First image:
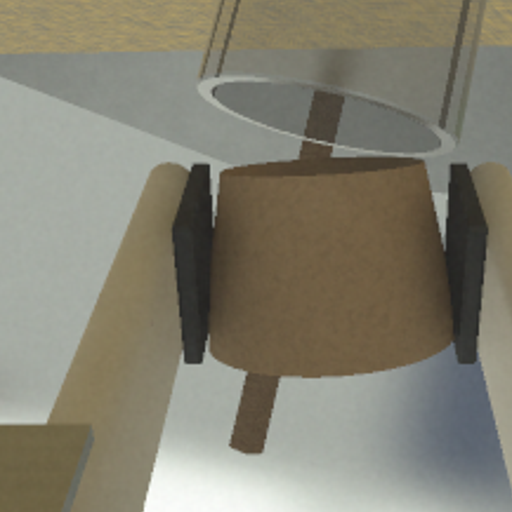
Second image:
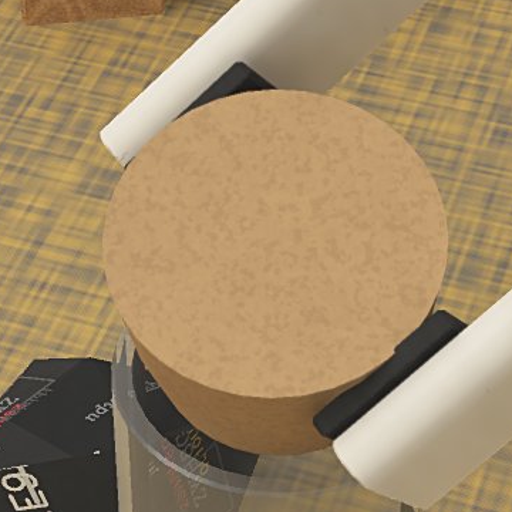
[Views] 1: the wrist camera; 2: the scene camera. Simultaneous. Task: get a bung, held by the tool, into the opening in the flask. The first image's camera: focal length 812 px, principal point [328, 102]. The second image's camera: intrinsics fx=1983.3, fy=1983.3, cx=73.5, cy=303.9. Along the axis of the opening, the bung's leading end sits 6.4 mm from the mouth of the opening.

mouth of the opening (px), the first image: [325, 120]
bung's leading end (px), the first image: [322, 165]
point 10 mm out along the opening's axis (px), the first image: [309, 188]
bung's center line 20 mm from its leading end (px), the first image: [330, 305]
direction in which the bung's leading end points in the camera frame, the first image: [-0.05, -1.00, -0.01]
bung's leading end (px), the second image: [280, 334]
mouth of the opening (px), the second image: [277, 367]
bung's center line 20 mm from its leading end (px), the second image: [274, 256]
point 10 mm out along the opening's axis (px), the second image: [279, 304]
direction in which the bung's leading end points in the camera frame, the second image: [0.12, 0.42, 0.90]
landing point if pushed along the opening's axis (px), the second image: [278, 374]
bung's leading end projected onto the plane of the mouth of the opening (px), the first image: [332, 122]
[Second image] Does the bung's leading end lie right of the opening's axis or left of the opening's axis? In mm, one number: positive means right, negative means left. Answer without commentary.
0.2
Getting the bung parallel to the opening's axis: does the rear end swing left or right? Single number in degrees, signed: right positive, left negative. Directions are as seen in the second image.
2
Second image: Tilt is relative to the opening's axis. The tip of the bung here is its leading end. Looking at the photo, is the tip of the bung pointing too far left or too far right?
It's pointing too far right.
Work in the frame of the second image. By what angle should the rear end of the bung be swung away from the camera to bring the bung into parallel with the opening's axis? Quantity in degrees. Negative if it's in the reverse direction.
21
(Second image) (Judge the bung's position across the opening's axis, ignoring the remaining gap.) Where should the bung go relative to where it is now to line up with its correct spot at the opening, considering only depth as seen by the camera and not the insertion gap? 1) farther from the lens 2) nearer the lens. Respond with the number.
1
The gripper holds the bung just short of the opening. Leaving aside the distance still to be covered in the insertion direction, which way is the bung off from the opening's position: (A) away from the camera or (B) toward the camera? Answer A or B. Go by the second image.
B
